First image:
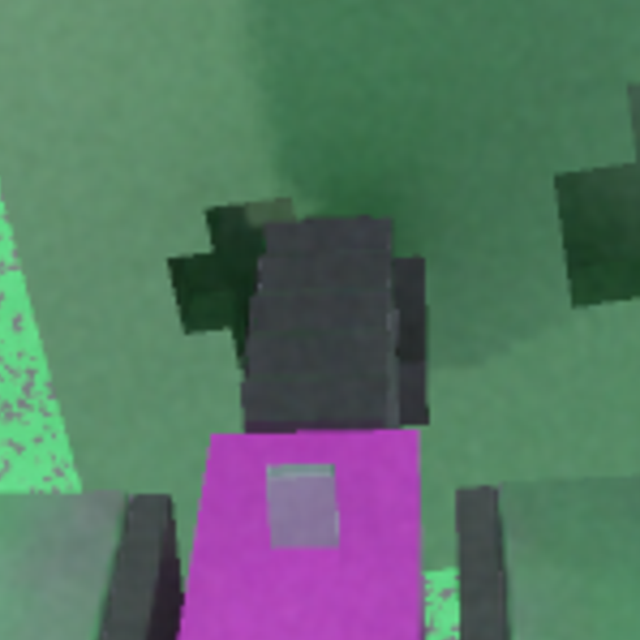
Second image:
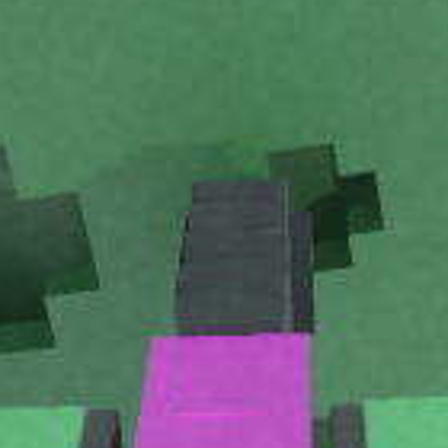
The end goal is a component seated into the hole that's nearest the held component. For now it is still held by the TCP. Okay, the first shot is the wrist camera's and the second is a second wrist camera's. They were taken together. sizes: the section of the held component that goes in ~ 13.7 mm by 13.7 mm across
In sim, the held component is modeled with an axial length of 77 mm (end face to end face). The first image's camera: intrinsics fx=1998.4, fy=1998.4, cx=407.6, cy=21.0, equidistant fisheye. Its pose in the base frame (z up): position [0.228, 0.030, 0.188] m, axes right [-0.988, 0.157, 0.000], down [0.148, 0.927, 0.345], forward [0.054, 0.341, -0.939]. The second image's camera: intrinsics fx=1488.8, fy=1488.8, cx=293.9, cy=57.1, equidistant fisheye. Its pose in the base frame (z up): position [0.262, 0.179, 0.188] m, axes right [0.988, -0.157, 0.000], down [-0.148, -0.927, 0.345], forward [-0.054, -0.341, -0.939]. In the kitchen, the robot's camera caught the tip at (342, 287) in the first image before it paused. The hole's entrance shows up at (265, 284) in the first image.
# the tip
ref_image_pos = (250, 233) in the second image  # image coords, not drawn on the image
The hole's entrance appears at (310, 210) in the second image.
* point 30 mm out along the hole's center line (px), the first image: (238, 479)
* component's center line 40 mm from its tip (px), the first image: (325, 571)
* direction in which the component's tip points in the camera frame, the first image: [0.00, -0.34, 0.94]
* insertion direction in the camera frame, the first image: [0.00, -0.34, 0.94]
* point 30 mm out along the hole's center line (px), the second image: (313, 351)
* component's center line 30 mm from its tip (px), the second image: (241, 380)
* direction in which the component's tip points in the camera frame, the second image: [0.00, -0.34, 0.94]
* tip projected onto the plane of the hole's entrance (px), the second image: (250, 221)
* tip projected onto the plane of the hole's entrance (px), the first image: (343, 270)
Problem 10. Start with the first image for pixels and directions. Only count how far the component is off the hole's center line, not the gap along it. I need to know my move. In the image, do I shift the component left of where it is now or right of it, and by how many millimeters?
Left of it, 6.5 mm
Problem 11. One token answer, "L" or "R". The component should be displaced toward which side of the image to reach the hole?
L
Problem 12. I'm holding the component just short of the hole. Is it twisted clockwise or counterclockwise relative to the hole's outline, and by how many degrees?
Clockwise, 6.9 degrees.
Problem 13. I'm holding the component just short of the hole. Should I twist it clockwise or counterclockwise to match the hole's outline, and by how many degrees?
Counterclockwise, 6.9 degrees.
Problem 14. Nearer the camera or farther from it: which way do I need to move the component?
Farther from it.
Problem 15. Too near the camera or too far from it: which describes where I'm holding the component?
Too near the camera.
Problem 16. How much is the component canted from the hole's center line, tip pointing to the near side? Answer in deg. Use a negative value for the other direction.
0.0
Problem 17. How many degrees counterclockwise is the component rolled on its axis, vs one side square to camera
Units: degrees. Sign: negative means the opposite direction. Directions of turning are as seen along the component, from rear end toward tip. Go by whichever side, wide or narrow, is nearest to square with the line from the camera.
6.1
